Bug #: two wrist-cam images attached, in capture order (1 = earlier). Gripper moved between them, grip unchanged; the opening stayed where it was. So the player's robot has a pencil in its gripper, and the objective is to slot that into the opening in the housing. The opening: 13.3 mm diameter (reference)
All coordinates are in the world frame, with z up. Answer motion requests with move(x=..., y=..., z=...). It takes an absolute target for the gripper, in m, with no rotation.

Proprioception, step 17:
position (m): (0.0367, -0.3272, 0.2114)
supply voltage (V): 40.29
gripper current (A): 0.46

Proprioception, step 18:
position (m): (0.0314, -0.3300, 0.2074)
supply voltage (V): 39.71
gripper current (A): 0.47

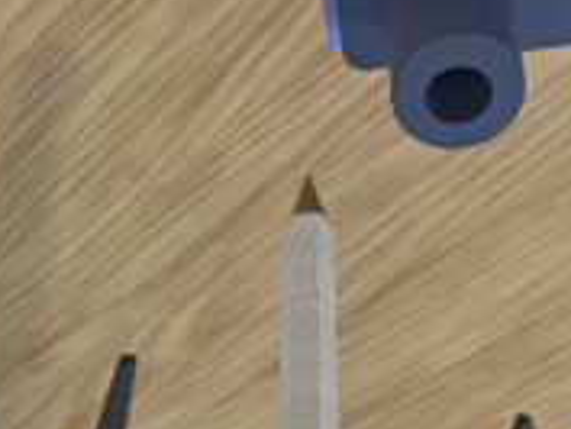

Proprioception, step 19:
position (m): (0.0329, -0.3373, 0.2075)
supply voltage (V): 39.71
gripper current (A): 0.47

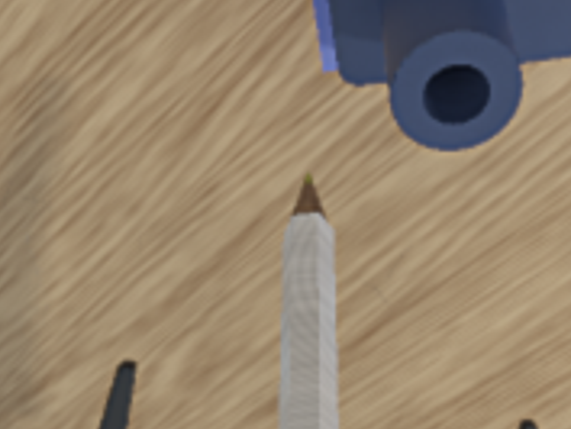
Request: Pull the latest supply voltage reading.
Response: 39.71 V

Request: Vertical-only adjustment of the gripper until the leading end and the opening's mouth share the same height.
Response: move(x=0.0329, y=-0.3373, z=0.1969)

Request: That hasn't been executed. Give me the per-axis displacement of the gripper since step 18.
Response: (0.0015, -0.0073, 0.0001)
